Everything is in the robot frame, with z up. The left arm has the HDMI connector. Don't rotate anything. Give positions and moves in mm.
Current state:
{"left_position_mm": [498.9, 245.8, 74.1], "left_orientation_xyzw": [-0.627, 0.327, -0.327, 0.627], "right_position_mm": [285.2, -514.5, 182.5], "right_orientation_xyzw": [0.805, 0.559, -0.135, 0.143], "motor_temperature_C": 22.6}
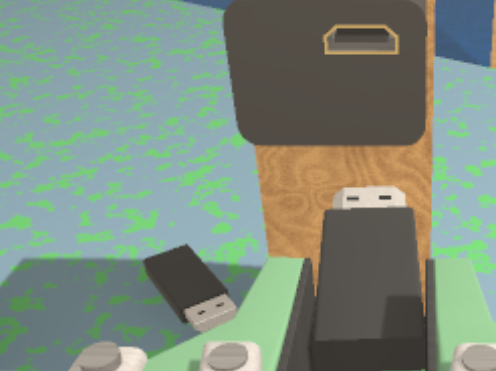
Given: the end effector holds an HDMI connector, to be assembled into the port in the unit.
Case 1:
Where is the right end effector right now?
[285.2, -514.5, 182.5]
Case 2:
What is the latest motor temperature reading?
22.6 C
